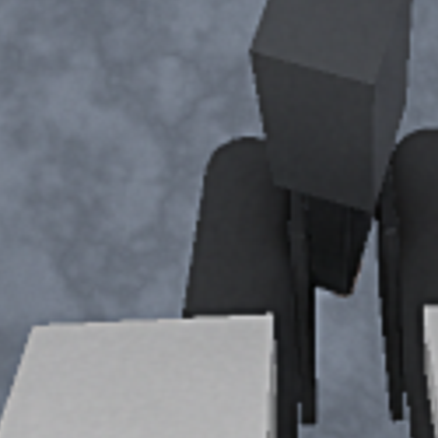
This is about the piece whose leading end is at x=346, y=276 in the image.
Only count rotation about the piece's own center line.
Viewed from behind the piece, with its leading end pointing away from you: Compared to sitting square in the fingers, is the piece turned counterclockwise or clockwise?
Clockwise
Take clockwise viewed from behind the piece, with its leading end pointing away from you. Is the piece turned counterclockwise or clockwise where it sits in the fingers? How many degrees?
20° clockwise
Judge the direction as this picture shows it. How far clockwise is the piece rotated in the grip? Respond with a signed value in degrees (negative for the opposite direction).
20
